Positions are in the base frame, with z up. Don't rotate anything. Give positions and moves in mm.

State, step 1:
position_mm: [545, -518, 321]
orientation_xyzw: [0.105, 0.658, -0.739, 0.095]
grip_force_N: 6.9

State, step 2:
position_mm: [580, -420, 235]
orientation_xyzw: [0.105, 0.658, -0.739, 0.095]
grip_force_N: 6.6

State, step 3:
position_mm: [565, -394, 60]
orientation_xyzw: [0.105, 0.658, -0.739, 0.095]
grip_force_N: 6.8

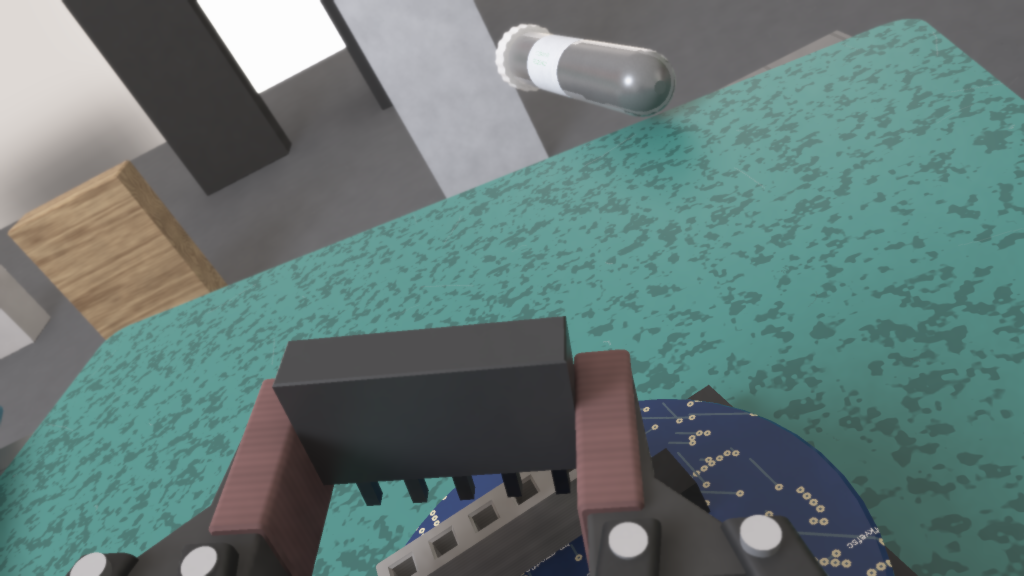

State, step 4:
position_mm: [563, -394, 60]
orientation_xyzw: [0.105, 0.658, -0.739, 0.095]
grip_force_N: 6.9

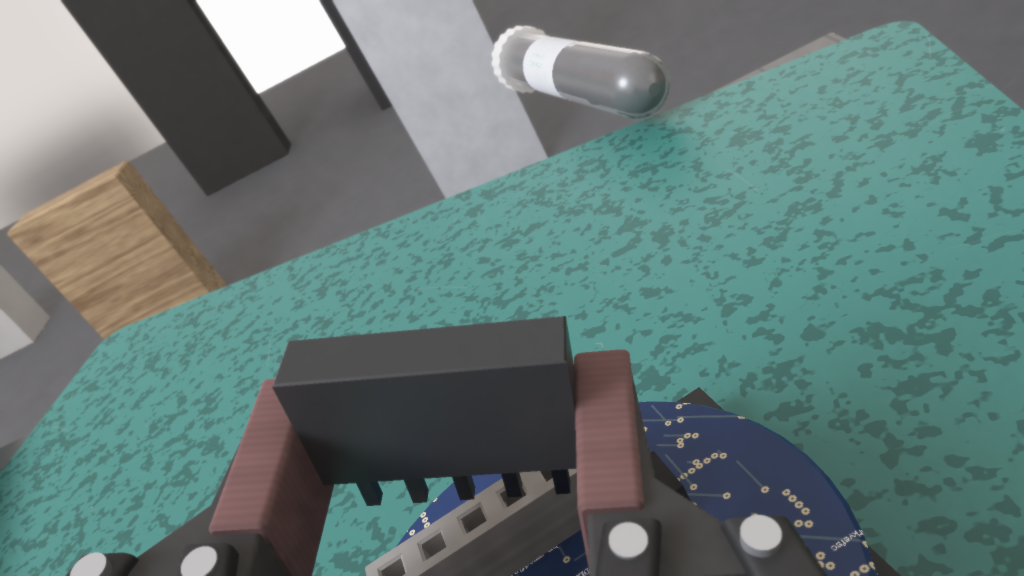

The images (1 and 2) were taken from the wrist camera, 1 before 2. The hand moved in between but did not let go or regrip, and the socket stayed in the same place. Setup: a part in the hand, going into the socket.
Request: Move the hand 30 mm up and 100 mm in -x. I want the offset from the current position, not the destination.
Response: [-100, 0, 30]
